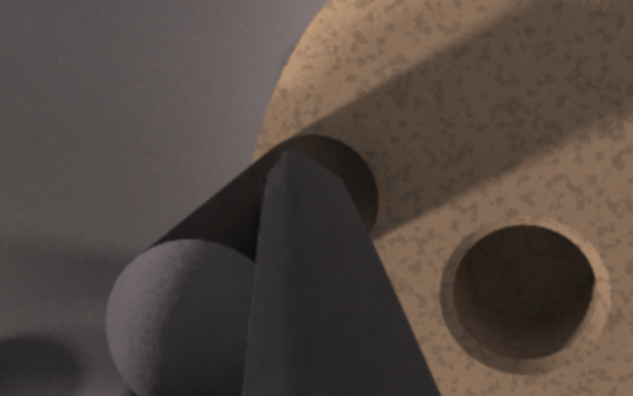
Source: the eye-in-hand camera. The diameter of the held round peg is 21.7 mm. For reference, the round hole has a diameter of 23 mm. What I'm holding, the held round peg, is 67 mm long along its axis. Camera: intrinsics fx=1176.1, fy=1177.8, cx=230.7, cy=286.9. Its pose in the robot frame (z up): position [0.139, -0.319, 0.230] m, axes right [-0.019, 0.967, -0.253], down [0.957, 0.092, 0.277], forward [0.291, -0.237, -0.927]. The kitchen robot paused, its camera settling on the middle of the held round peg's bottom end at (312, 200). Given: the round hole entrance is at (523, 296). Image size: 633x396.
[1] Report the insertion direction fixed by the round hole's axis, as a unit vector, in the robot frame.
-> [0.00, 0.00, -1.00]
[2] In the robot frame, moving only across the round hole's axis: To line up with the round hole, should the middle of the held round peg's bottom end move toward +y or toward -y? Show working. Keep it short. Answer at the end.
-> Move to the right ≈ 37.4 mm, along [0.32, 0.95, 0.00]
Move away from the viewer ≈ 1.8 mm, along [0.95, -0.32, 0.00]
y: 37.4 × 0.95 + 1.8 × -0.32 = 35.0 mm
Answer: +y
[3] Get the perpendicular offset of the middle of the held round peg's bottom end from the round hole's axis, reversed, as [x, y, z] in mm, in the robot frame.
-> [13.6, 34.9, 0.0]
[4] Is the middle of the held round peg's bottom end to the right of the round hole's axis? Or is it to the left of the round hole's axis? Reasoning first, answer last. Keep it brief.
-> Tip at (312, 200), round hole at (523, 296)
Gap along the axis ≈ 1.7 mm
Pushed straight in, it lands at (314, 198)
Its miss has a component of 230.9 px to the left
Scale that way ≈ 6.17 px/mm
Offset = 230.9 / 6.17 = 37.4 mm
Answer: Left
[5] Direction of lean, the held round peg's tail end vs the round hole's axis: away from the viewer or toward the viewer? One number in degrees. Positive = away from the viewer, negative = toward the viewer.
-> 1
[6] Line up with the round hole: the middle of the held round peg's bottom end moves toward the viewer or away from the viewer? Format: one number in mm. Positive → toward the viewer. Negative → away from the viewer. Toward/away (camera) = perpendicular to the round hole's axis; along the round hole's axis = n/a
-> -1.8
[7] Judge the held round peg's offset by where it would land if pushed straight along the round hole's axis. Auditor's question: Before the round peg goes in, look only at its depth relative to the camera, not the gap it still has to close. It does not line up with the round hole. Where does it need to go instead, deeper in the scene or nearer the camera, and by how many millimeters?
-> Deeper in the scene, 1.8 mm
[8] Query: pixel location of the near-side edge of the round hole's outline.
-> (553, 233)
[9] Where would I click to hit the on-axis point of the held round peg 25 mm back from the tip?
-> (279, 238)
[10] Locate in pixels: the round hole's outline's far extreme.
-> (494, 357)
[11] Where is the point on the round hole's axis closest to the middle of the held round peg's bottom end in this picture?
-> (523, 299)
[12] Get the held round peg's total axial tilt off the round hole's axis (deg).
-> 1°
